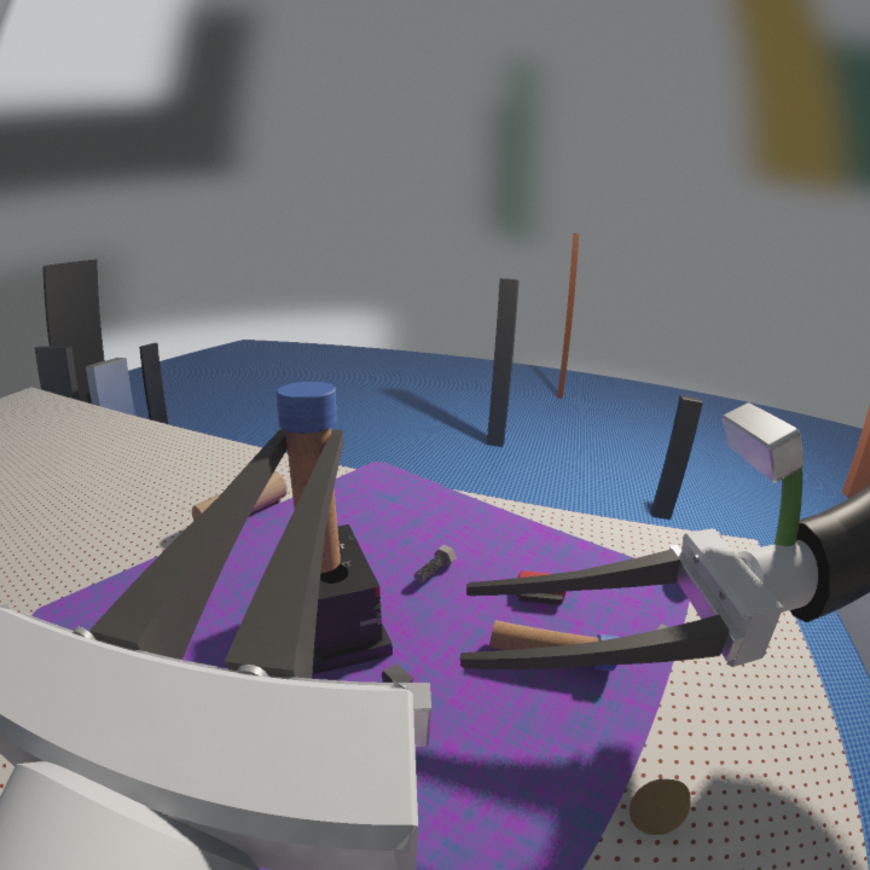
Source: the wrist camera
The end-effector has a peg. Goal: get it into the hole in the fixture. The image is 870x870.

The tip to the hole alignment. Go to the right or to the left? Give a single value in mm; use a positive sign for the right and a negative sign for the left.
5.3
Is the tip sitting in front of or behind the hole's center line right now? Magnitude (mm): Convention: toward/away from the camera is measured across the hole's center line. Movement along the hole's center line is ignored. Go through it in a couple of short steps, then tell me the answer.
Tip at [321, 560], hole at [332, 572]
Gap along the axis ≈ 36.2 mm
Pushed straight in, it lands at [328, 612]
Its miss has a component of 38.9 px toward the viewer
Scale that way ≈ 1.18 px/mm
Offset = 38.9 / 1.18 = 33.0 mm
Final answer: In front, 33.0 mm
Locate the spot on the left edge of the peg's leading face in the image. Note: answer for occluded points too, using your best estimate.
[302, 562]
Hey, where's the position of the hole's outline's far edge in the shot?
[331, 563]
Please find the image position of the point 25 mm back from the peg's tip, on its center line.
[315, 517]
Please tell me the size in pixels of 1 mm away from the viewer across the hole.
1.1
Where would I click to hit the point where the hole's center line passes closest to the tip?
[327, 522]
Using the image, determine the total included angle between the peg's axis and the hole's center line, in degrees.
0 degrees
